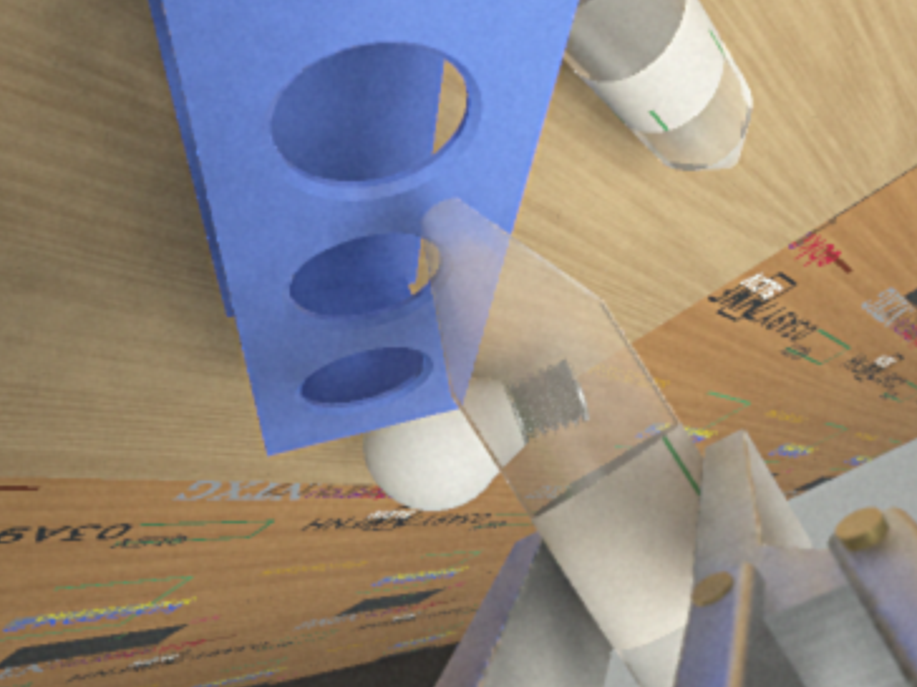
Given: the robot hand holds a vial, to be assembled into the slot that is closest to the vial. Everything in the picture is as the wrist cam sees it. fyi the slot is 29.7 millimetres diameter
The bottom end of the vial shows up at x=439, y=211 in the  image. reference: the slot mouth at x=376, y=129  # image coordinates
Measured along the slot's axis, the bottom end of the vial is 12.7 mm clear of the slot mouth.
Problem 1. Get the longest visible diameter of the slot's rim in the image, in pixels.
202
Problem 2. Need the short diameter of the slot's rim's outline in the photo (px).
138
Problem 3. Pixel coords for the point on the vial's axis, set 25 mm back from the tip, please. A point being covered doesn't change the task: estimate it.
x=528, y=350
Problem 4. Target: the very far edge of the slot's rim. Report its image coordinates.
x=400, y=186
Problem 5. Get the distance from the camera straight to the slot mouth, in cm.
13.9 cm
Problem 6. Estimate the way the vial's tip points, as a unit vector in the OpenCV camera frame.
[-0.54, -0.84, -0.04]
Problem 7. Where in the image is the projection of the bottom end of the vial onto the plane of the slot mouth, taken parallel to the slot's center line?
x=413, y=144
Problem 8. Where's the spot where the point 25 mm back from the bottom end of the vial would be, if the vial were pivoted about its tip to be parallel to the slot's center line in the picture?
x=493, y=352
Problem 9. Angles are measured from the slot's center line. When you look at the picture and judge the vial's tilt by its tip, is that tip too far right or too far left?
The tip is too far left.
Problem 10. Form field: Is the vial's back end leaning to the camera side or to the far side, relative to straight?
The back end leans 16.3° to the far side.
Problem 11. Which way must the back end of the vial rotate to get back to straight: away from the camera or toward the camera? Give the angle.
Toward the camera, 16.3°
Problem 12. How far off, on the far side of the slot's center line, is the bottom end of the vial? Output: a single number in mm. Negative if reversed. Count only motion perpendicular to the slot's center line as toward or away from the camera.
5.8
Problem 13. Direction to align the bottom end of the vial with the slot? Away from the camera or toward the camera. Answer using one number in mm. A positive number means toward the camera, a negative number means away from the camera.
5.8
